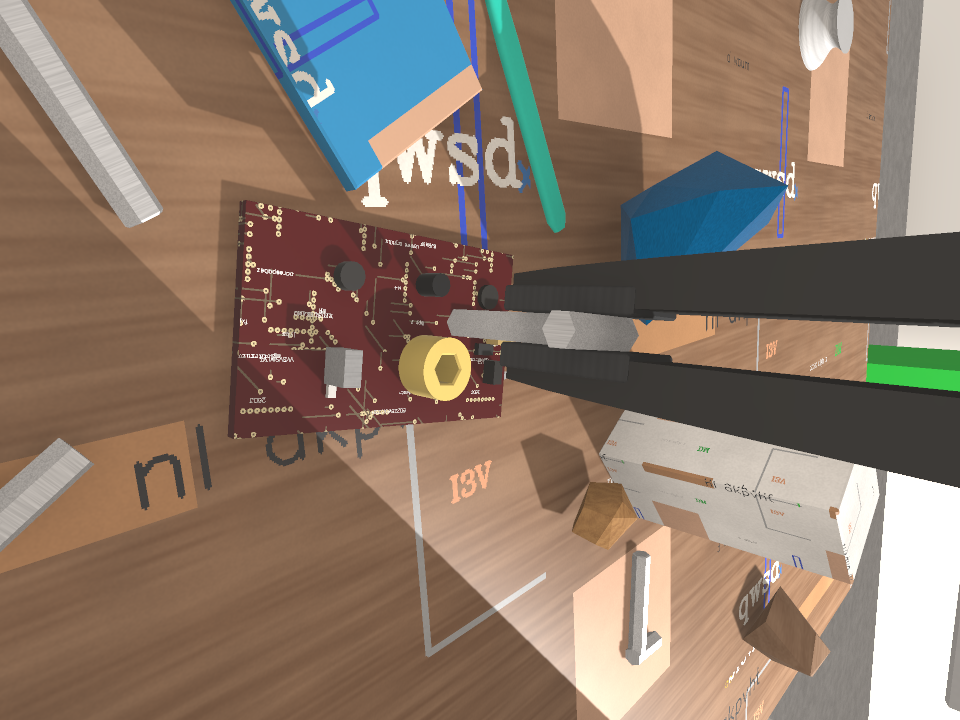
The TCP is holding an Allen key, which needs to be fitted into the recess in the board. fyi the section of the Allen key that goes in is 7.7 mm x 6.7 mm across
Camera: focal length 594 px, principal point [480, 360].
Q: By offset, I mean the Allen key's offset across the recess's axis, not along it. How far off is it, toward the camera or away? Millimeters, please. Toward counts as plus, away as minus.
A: +1.4 mm
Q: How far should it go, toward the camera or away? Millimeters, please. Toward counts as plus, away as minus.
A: -1.4 mm
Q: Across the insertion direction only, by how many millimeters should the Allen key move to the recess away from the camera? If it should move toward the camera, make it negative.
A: +1.4 mm
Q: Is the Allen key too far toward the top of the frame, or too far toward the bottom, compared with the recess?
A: Too far toward the top
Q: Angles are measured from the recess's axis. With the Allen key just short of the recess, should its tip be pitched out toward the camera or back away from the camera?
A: Out toward the camera
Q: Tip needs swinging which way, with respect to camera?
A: Toward the camera.
